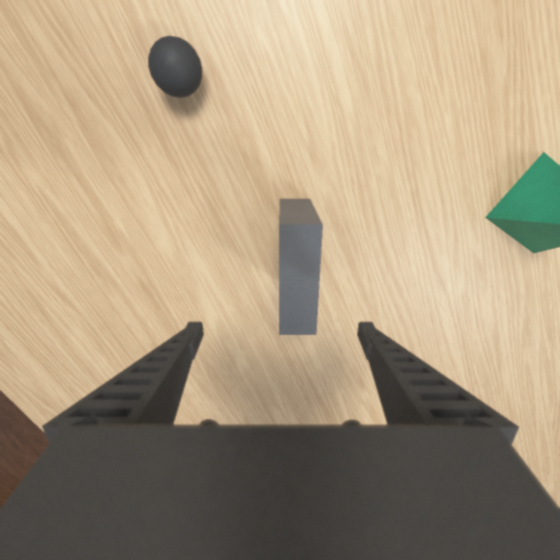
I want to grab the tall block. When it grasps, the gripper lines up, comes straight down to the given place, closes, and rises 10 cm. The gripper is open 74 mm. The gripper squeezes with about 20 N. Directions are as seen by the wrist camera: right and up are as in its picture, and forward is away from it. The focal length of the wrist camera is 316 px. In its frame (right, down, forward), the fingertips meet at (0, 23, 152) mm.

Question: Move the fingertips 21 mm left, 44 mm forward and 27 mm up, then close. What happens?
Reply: A finger hits the tall block on the way in.

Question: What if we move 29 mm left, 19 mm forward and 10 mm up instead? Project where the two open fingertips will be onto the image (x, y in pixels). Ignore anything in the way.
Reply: (158, 303) and (295, 303)

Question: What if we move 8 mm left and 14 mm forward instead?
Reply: (195, 324) and (336, 324)
